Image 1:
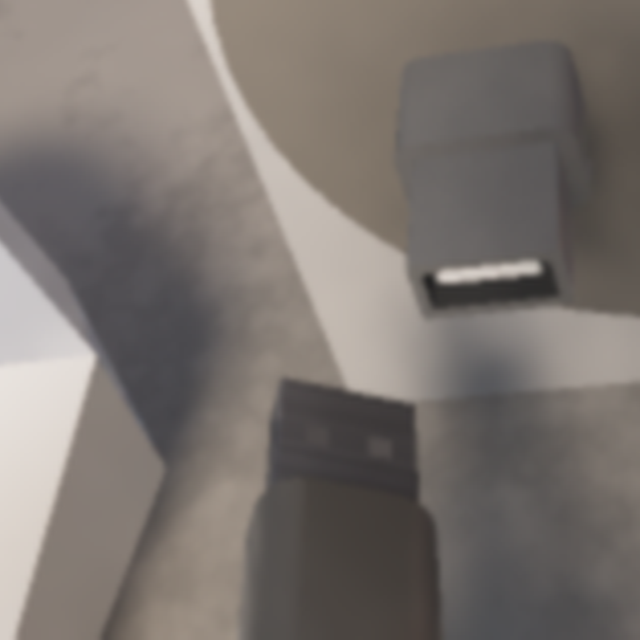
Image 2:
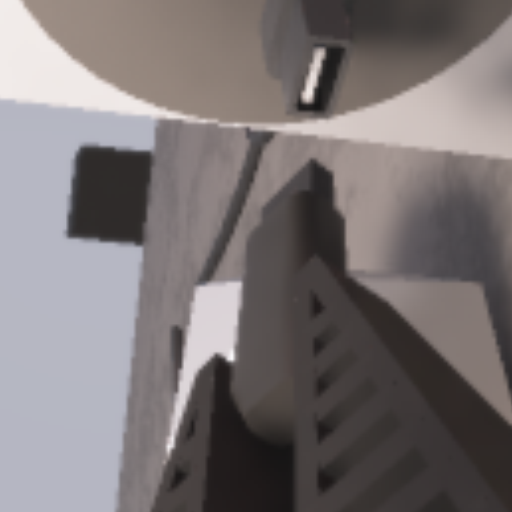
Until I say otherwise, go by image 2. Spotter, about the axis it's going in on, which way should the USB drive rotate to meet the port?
Counterclockwise

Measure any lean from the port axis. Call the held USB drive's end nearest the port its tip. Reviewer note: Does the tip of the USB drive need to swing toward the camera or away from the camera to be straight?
The tip needs to swing 11° toward the camera.

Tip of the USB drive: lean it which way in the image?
Left

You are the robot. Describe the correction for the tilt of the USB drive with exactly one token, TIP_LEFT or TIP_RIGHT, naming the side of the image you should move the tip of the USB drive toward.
TIP_LEFT

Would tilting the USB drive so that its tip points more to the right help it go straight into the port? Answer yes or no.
no

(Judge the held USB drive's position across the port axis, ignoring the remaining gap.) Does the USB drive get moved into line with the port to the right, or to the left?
right

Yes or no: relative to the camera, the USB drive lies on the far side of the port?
Yes
